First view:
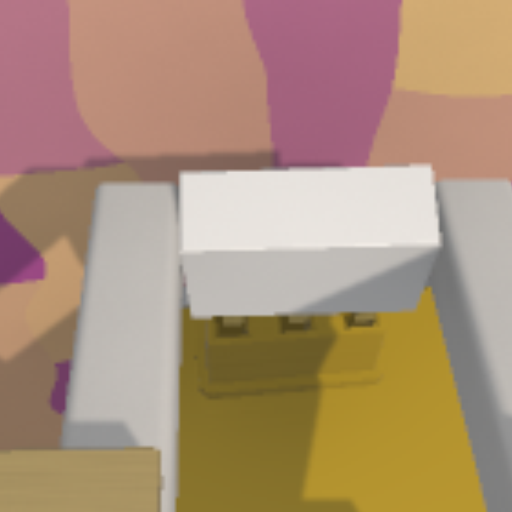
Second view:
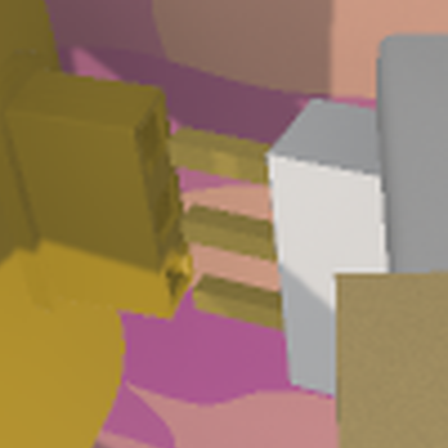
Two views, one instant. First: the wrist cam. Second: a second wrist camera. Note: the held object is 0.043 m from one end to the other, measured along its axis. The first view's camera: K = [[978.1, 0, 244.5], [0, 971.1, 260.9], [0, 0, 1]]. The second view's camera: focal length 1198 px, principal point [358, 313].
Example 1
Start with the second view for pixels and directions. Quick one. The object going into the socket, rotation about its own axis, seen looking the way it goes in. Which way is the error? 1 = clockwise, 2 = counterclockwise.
1
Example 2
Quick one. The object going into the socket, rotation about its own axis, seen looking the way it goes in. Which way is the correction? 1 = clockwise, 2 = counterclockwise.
2
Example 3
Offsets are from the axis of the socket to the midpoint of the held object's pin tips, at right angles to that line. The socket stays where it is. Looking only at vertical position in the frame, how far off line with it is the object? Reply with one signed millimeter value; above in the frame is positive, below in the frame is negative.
-1.1 mm
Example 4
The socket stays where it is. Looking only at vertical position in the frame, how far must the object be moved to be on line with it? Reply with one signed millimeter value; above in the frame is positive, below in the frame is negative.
+1.1 mm
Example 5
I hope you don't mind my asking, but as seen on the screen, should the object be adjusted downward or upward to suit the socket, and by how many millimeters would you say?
Upward, 1.1 mm
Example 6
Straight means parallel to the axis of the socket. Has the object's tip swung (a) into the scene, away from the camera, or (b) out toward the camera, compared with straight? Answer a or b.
a
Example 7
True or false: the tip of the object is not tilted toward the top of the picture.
False
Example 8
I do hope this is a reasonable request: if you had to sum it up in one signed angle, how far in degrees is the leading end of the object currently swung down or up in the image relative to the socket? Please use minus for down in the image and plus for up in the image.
+3°
